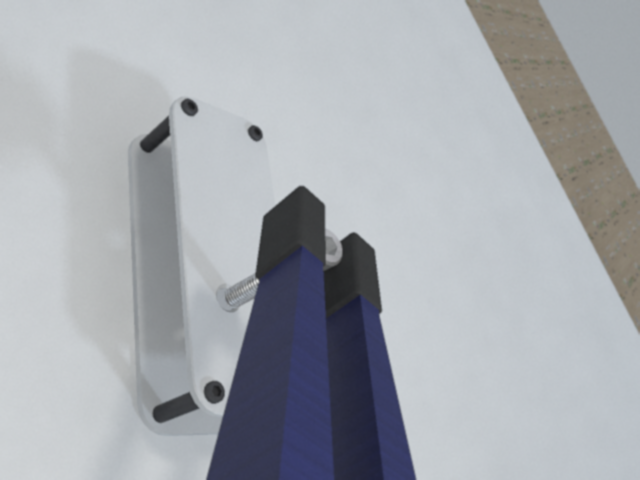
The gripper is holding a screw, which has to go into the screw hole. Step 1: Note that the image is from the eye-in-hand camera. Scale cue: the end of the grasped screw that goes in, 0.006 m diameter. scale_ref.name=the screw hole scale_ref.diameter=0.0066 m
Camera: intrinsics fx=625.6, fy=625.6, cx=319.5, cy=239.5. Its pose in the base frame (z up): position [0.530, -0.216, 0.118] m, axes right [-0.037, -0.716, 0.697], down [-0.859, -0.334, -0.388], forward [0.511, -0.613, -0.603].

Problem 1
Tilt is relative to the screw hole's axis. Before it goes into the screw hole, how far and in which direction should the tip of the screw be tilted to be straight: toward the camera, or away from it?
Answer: 5.0° toward the camera
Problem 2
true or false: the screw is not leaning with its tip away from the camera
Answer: false
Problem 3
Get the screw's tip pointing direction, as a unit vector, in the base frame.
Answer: [0.05, -0.07, -1.00]
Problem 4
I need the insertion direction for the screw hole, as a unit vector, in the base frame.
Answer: [0.00, 0.00, -1.00]
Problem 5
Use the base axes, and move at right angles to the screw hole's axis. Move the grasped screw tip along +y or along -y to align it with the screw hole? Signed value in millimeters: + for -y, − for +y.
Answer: 0.0
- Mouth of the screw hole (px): [228, 297]
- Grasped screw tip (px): [232, 298]
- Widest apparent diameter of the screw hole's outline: 24 px
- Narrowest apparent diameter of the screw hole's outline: 18 px
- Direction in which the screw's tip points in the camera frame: [-0.65, 0.36, 0.67]
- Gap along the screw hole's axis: 1.7 mm
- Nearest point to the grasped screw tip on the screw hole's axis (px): [232, 295]
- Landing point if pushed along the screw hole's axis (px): [228, 300]
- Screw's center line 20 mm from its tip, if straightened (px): [280, 271]
